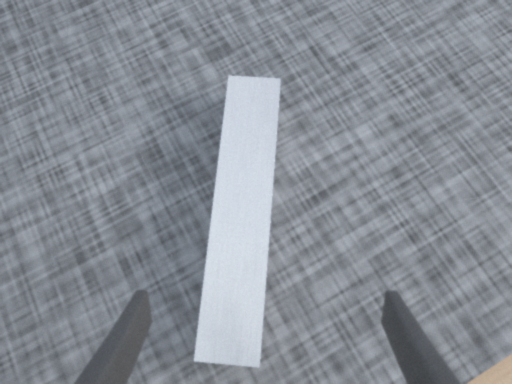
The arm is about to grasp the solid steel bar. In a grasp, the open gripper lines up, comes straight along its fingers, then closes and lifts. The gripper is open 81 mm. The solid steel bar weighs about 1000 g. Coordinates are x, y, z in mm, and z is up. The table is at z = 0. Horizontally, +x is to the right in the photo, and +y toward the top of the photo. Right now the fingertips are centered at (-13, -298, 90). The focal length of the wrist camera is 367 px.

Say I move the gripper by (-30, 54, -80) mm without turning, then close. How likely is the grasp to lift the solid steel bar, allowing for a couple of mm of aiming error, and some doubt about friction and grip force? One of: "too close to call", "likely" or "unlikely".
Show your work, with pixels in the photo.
Open fingertips: (148, 211) and (282, 211)
Their height above the table: 10 mm
Way in: clear.
The fingers overlap it by 24 mm from their tips.
Width at the pads: 33 mm
Once gripped, the pads press on it head-on.
Weight: about 1000 g
Center of mass: (243, 209)
The pads can hold that.
Answer: likely

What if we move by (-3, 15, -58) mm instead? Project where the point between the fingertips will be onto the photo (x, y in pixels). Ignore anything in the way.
(259, 275)

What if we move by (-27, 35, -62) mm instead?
(215, 238)

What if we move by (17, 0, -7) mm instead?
(312, 307)

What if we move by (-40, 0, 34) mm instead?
(111, 308)
